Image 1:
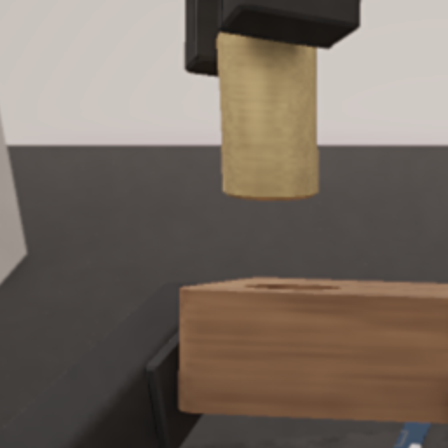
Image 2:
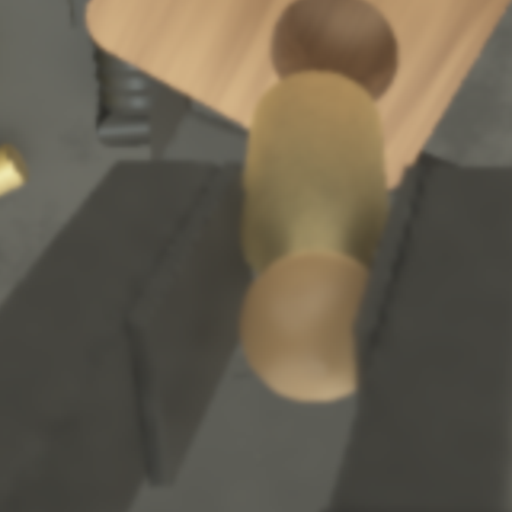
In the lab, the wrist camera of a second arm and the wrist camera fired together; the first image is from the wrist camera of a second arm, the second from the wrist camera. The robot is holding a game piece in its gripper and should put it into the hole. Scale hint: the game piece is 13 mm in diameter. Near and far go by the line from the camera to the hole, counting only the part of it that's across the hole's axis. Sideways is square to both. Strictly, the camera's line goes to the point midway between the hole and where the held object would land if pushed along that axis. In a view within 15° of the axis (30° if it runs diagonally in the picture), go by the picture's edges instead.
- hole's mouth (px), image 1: (292, 286)
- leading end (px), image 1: (271, 194)
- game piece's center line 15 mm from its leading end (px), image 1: (268, 83)
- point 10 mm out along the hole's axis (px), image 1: (294, 217)
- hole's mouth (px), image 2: (334, 53)
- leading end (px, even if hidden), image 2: (316, 128)
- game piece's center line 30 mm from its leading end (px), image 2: (316, 296)
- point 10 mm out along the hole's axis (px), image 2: (316, 85)
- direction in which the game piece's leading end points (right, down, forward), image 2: [-0.12, -0.49, 0.86]
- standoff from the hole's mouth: 13.1 mm
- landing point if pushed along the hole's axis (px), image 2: (339, 83)
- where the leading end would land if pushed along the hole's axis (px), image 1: (270, 287)
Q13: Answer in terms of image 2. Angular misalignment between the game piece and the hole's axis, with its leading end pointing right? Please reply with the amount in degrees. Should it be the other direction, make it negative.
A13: -11
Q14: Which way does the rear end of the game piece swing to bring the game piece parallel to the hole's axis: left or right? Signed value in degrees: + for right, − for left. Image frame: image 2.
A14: -11
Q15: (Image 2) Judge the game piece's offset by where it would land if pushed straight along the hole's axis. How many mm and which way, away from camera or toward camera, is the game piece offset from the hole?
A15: 2.8 mm away from the camera.
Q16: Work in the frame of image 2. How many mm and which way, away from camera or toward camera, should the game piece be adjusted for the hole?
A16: 2.8 mm toward the camera.
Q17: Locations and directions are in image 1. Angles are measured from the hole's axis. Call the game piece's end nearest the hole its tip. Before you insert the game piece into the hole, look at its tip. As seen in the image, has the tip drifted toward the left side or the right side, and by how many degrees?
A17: The right side, 2 degrees
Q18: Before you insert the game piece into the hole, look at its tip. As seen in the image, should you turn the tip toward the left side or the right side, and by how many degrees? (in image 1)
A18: The left side, 2 degrees
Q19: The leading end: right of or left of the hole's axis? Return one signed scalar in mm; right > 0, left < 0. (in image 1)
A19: -3.2
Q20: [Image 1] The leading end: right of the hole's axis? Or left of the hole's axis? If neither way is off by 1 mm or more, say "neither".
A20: left
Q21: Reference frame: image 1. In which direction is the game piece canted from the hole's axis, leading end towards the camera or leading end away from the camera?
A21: away
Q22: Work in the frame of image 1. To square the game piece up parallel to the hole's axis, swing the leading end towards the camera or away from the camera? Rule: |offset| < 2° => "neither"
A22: towards
